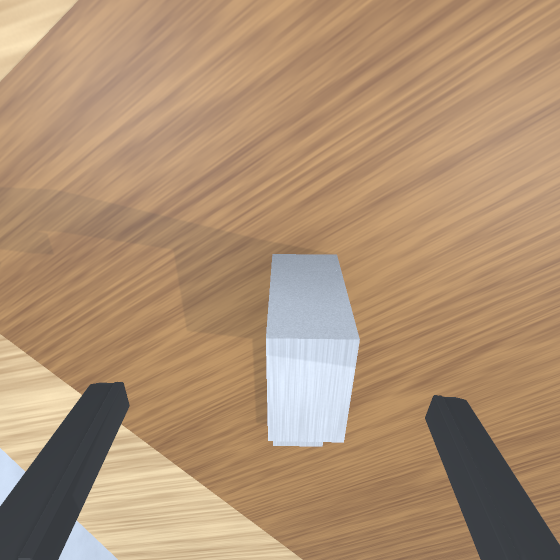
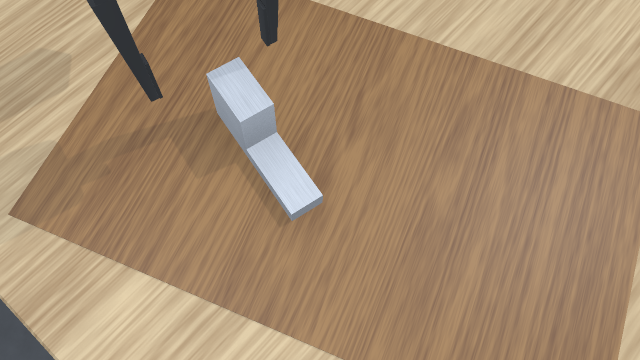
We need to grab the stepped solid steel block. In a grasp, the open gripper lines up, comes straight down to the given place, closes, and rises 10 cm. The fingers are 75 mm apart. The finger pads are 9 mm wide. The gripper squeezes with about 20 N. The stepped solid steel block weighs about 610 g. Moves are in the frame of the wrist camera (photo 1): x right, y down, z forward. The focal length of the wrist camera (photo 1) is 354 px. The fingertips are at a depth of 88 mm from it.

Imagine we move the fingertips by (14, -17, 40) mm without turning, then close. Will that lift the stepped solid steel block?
Yes.

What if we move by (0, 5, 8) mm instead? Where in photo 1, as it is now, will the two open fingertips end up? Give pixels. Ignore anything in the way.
(140, 400) and (415, 411)

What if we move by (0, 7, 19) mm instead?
(154, 398) and (402, 408)
